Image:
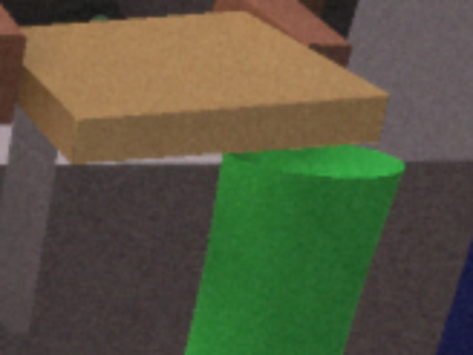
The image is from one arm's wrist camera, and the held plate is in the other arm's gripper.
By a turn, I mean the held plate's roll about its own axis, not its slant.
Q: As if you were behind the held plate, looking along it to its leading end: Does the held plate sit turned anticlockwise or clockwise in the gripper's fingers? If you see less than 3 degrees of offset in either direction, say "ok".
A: clockwise
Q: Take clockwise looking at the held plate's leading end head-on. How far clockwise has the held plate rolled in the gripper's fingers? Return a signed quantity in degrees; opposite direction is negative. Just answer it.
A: -5.4
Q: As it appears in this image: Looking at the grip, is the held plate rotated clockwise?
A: no
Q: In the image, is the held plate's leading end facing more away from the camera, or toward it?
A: toward
